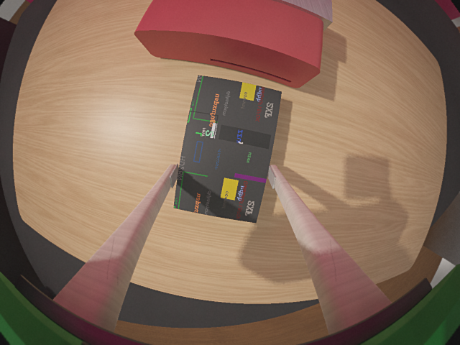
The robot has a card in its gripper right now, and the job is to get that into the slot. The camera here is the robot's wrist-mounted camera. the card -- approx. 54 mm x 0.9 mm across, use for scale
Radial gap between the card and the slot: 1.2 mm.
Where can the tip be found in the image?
(240, 81)
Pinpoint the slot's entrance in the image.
(251, 69)
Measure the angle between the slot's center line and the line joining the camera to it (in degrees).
64°
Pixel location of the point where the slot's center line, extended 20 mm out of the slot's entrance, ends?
(244, 95)
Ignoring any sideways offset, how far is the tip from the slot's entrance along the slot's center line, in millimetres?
13 mm
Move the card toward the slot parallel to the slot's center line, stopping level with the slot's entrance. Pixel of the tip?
(245, 64)
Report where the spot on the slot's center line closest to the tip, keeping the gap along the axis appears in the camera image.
(246, 86)
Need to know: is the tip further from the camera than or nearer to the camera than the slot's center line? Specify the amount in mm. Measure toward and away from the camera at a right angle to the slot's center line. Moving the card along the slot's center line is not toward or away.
nearer, 4 mm
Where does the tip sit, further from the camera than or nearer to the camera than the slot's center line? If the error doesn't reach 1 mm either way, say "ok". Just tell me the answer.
nearer
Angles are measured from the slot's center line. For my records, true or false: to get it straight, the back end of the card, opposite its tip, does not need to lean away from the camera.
False
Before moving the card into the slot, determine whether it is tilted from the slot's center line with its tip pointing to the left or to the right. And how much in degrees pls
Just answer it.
left, 4°
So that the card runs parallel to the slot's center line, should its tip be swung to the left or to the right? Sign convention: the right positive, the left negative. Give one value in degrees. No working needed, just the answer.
4
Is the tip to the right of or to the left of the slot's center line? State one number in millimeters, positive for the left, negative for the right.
5
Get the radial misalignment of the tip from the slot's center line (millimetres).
6 mm
